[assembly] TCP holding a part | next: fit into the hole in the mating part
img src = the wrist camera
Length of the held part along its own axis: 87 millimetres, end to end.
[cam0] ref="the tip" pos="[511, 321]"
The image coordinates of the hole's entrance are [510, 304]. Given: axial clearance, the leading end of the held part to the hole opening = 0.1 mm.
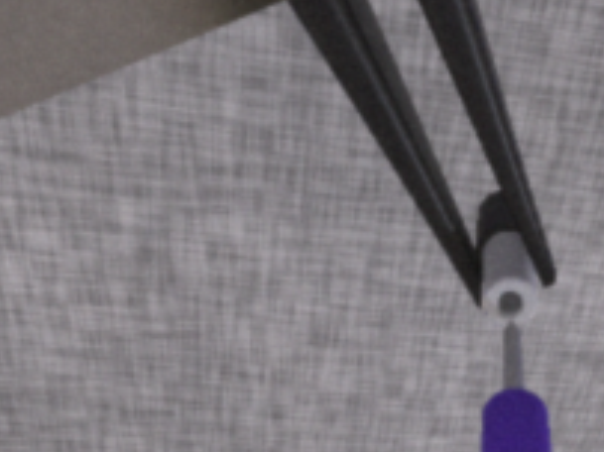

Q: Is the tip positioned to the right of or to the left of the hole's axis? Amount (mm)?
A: right, 0.2 mm
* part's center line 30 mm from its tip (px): [514, 407]
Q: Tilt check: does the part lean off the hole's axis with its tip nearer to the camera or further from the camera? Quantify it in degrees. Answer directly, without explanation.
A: 0°
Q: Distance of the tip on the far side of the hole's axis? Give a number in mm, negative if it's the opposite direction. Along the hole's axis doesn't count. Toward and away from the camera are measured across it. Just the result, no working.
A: +3.1
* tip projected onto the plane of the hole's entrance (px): [511, 320]
